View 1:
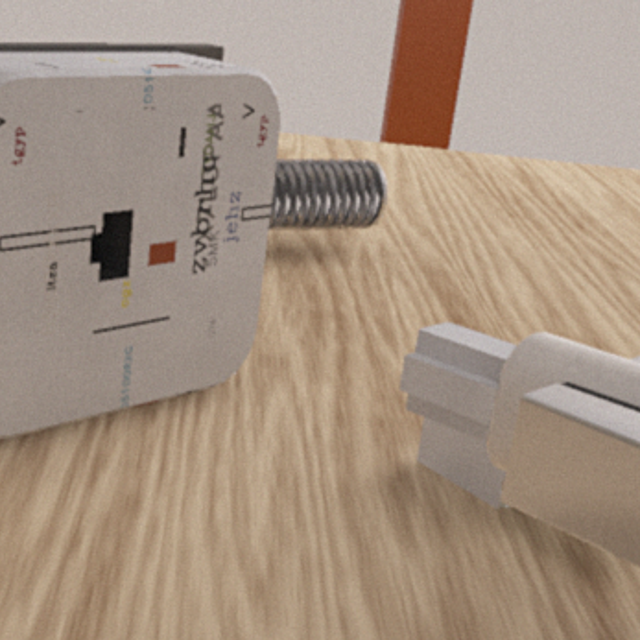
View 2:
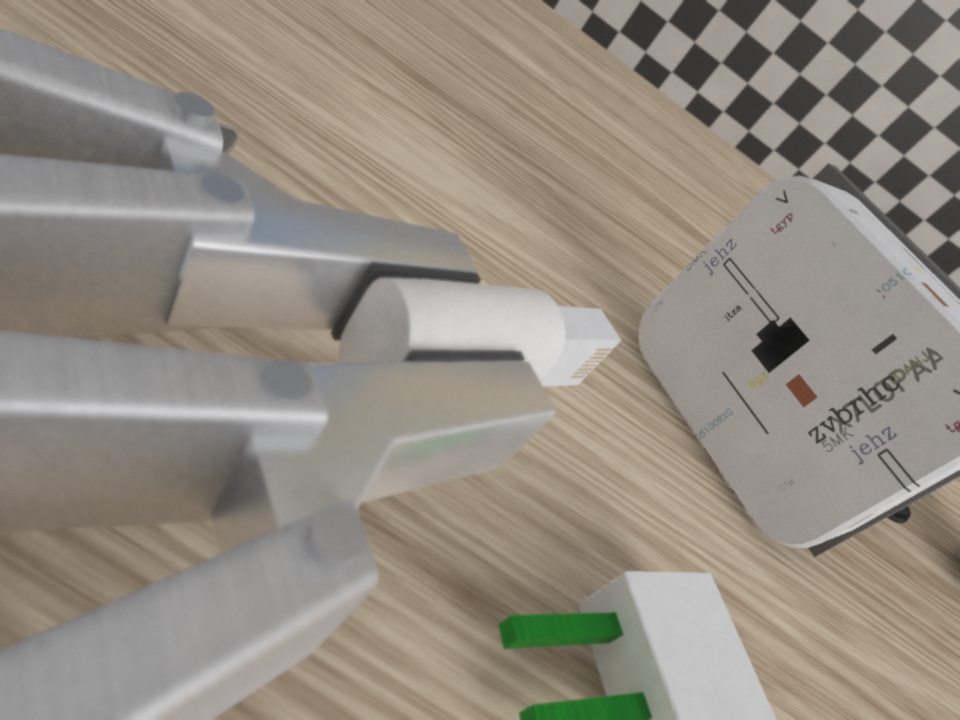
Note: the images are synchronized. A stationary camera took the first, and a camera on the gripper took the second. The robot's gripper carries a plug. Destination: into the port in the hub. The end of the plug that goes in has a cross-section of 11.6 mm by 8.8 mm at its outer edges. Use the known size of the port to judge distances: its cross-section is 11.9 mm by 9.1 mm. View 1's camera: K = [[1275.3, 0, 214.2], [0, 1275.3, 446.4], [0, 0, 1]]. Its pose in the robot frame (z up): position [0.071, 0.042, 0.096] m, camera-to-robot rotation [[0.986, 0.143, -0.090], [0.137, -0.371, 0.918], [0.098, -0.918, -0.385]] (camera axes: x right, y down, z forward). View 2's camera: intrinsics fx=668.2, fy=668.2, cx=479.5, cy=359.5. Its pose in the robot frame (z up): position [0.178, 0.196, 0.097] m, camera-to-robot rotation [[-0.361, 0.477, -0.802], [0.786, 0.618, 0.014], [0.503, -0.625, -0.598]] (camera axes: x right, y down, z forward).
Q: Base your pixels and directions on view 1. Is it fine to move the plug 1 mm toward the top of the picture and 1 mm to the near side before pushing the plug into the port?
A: Yes. It's already straight, so go ahead.
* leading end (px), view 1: (425, 365)
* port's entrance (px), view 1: (116, 245)
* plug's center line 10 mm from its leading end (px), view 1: (485, 387)
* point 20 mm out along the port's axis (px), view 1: (198, 275)
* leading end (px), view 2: (590, 347)
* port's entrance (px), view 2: (779, 345)
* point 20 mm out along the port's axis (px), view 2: (733, 344)
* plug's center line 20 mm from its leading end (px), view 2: (499, 346)
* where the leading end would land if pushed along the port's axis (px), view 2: (777, 350)
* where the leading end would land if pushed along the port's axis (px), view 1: (117, 251)

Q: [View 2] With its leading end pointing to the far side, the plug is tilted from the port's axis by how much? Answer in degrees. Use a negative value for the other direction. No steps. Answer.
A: 0.0
